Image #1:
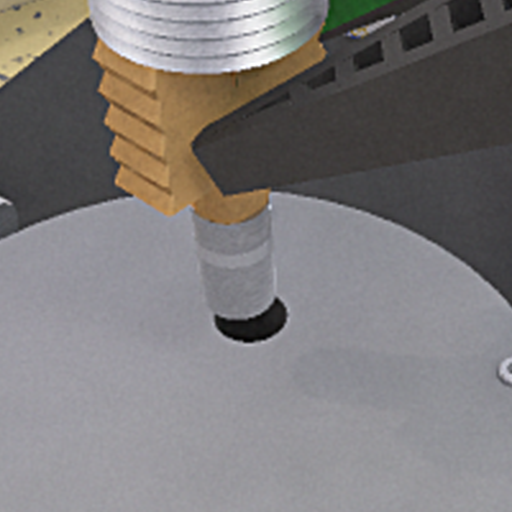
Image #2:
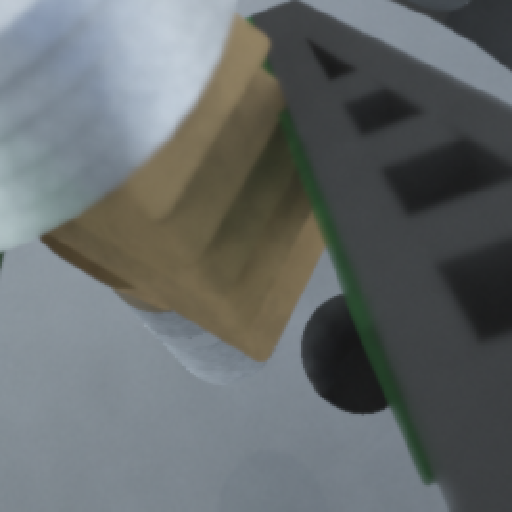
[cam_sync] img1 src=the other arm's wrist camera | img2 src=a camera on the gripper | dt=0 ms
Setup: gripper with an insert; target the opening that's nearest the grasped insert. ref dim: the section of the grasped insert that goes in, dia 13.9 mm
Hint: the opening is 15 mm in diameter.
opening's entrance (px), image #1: [250, 315]
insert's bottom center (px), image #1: [239, 294]
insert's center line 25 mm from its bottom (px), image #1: [228, 188]
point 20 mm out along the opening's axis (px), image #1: [243, 242]
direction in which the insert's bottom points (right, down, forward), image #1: [0.00, 0.64, 0.77]
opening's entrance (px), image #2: [356, 350]
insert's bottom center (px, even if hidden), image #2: [225, 323]
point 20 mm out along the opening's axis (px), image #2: [322, 293]
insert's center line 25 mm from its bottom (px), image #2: [156, 232]
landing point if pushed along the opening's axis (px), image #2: [267, 371]
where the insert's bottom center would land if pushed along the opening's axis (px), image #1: [246, 360]

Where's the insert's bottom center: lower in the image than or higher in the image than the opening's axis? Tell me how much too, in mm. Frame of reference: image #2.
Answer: 1.0 mm lower

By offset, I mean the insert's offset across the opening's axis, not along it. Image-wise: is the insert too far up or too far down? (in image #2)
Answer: Too far down

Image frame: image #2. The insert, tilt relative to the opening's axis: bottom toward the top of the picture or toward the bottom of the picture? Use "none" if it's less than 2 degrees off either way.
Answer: none

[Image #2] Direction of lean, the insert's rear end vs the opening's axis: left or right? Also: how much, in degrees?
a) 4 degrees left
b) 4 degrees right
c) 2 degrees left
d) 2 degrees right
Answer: d

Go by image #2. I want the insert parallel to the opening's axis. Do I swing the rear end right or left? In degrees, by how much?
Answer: 2 degrees left

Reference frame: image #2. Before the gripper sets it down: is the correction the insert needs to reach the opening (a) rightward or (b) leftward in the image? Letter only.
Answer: a

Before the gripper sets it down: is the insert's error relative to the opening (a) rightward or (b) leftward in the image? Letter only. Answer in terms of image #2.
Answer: b

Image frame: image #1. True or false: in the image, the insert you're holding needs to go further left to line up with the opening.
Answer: False

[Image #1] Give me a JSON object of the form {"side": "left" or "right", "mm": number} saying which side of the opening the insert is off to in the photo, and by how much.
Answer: {"side": "left", "mm": 1.8}
